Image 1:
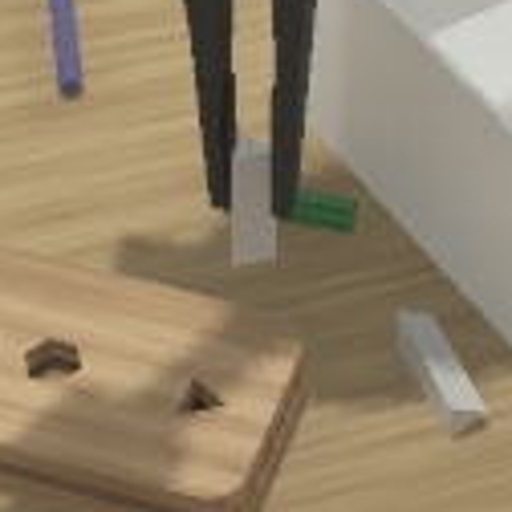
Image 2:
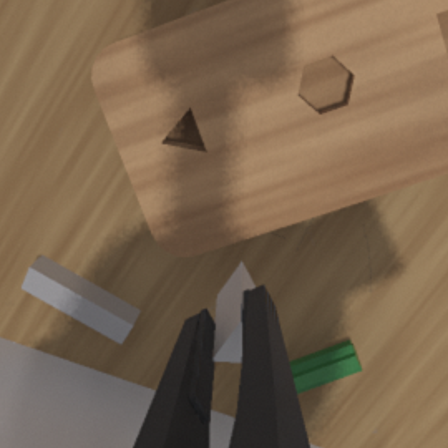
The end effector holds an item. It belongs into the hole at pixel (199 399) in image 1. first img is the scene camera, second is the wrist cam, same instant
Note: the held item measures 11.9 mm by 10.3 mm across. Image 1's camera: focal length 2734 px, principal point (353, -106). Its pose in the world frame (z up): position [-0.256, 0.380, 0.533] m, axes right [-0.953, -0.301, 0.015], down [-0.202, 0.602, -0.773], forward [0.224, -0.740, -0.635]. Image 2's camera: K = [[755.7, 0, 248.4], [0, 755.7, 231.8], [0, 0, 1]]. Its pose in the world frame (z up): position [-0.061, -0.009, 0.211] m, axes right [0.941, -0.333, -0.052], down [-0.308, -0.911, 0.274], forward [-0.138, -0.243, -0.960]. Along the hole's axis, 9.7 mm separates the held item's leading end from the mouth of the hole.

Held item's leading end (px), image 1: (250, 253)
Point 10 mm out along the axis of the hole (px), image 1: (198, 371)
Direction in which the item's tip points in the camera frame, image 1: [-0.02, 0.83, 0.56]
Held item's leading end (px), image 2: (240, 285)
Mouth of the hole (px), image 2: (185, 134)
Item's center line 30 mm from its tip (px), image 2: (238, 339)
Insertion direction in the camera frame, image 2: [0.05, -0.27, 0.96]
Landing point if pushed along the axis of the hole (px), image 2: (242, 273)
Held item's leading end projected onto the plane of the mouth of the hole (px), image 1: (250, 279)
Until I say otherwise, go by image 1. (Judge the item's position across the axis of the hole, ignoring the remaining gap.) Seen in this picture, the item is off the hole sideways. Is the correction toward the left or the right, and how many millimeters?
Toward the left, 13.3 mm
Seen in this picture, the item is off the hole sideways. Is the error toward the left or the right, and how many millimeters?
Toward the right, 13.3 mm
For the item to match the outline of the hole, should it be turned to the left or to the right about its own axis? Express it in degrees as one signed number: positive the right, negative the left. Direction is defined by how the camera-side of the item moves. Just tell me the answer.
-7
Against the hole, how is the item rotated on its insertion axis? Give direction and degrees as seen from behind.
Anticlockwise 7°
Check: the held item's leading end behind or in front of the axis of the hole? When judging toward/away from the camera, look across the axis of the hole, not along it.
Behind
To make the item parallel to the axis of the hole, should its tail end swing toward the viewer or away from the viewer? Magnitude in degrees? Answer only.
Toward, 5 degrees
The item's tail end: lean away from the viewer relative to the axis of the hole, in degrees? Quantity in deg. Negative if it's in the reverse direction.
+5
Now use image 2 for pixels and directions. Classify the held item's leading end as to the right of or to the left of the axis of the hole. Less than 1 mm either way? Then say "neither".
Right
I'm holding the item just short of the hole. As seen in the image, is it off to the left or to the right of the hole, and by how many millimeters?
To the right, 14.8 mm
